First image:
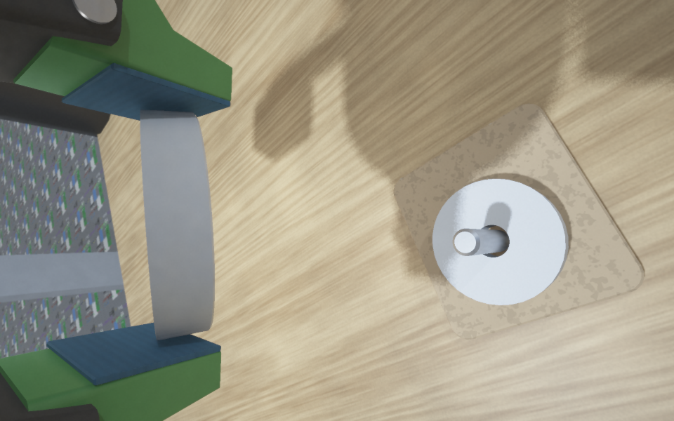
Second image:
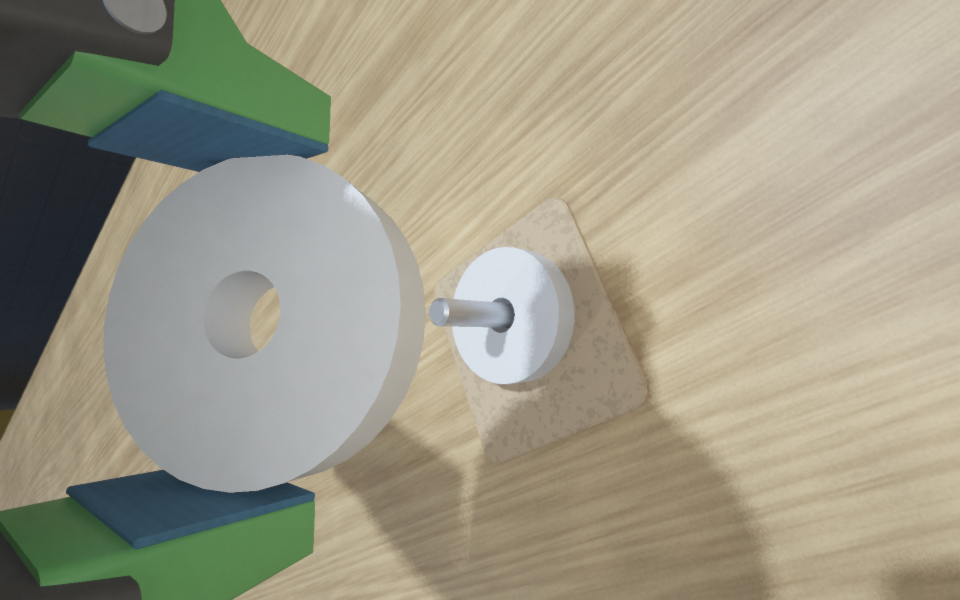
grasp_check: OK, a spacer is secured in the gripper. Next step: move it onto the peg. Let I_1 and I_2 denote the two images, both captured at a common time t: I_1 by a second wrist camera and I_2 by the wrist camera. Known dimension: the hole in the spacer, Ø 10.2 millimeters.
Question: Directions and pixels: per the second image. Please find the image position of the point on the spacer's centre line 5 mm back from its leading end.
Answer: [259, 317]

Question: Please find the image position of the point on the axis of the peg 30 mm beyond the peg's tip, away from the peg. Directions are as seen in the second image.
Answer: [331, 306]

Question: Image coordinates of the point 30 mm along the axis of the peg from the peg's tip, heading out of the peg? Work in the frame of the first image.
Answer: [413, 244]

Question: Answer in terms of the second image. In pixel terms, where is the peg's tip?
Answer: [436, 311]

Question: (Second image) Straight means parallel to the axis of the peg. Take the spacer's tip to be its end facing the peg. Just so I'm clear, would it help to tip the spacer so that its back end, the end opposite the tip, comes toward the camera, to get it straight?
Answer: No

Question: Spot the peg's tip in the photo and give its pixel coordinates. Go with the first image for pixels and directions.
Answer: [465, 242]

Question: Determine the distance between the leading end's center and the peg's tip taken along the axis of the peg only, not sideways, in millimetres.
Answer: 56.7

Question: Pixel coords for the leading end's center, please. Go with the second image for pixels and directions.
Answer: [283, 322]

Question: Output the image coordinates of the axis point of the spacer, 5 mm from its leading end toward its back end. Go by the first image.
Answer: [169, 223]

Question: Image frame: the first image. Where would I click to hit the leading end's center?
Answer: [199, 221]

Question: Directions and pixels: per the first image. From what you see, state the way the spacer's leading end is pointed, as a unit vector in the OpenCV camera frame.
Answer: [0.90, -0.06, 0.43]

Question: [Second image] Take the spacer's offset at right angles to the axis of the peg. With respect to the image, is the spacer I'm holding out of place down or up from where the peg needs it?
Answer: down

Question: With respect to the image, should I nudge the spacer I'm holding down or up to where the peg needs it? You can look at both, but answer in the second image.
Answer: up

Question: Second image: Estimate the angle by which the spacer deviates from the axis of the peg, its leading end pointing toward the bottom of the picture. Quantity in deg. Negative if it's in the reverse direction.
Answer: +7

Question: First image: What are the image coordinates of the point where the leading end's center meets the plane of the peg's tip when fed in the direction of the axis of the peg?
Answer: [366, 227]

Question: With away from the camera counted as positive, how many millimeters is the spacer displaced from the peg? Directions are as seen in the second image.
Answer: -30.4 mm

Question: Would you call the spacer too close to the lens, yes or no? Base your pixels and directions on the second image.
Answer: Yes

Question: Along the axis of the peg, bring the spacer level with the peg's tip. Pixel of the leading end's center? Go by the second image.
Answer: [535, 328]
